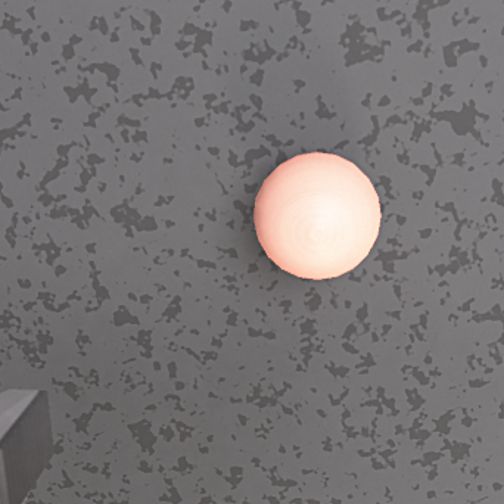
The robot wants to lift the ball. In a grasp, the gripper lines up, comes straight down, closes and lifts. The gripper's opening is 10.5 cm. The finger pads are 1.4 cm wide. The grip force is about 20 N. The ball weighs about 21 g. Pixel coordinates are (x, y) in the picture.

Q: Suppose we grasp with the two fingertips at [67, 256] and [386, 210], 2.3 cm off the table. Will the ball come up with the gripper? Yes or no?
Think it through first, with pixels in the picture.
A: Way in: clear.
The fingers overlap it by 1.8 cm from their tips.
Width at the pads: 3.9 cm
Once gripped, the pads press on it about 10° from head-on.
Weight: about 21 g
Center of mass: [317, 215], 0.1 cm horizontally from the middle of where it's gripped
The pads can hold that.
Answer: Yes
